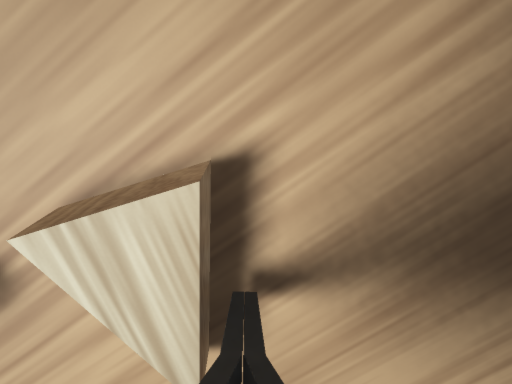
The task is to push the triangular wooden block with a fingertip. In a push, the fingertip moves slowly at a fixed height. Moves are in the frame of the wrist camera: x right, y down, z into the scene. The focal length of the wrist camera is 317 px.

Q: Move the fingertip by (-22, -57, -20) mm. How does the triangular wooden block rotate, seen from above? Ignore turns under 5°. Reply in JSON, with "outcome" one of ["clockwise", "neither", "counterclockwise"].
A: {"outcome": "counterclockwise"}

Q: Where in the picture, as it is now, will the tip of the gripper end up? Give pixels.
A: (168, 141)

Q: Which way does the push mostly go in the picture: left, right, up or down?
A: up

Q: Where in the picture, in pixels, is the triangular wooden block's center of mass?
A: (151, 265)

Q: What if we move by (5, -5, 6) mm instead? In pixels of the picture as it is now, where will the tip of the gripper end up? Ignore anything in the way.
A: (258, 287)

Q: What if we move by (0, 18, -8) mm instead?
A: (243, 365)
